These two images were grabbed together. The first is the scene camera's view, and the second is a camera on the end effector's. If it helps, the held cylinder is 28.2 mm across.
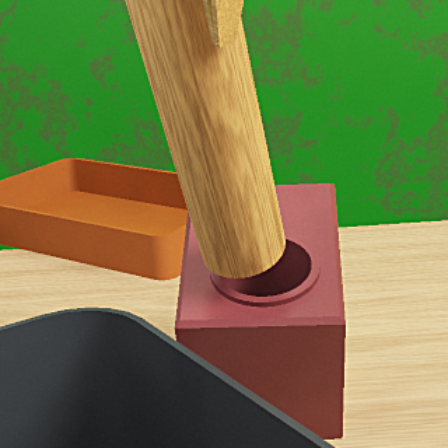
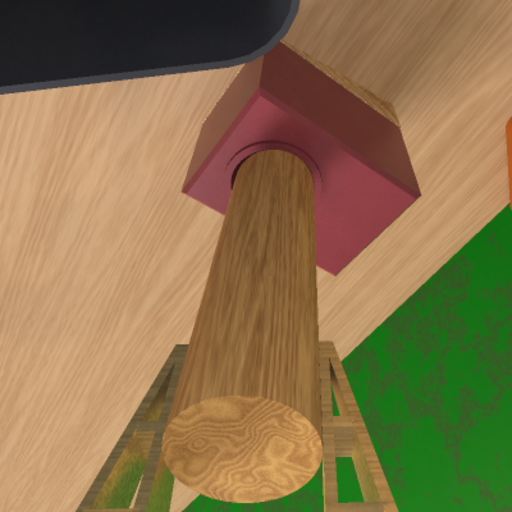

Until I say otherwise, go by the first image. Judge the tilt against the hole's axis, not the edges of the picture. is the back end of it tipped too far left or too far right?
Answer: left

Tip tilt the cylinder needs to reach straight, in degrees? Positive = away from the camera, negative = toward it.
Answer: -5.3°

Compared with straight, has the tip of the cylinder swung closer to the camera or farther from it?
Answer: farther

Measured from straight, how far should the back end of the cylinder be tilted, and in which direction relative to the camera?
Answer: 5.3°, away from the camera

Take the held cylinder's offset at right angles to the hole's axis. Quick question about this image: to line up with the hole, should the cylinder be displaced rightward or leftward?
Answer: It should be displaced rightward.

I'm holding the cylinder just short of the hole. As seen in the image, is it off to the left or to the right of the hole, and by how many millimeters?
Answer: To the left, 6.8 mm

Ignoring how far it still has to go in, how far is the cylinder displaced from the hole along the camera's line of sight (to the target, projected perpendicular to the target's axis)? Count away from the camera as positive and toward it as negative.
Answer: -2.9 mm

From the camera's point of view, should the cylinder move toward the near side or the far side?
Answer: Toward the far side.
